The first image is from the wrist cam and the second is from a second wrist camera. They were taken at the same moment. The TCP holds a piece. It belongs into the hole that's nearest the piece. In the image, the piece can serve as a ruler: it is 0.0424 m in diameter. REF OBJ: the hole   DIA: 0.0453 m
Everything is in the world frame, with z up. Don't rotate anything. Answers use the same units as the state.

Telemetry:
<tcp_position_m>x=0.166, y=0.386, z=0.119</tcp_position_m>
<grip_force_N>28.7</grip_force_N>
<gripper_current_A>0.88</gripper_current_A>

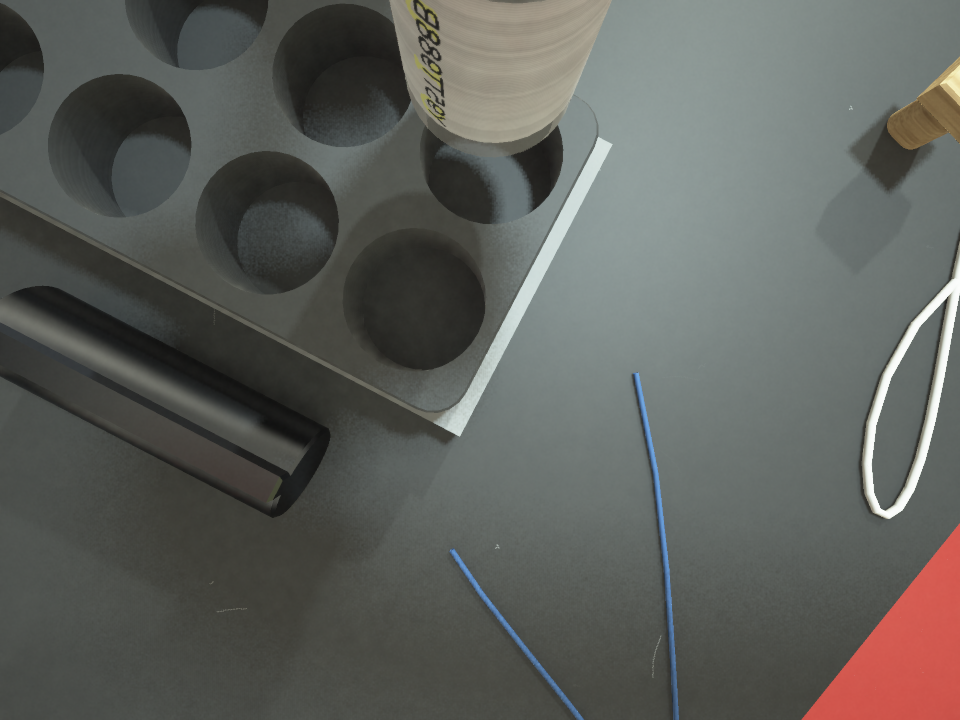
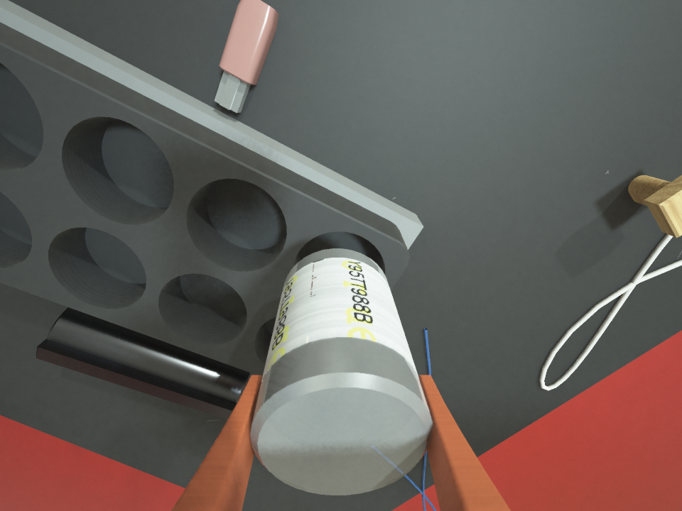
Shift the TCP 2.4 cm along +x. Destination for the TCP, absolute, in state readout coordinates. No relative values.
x=0.190, y=0.386, z=0.119
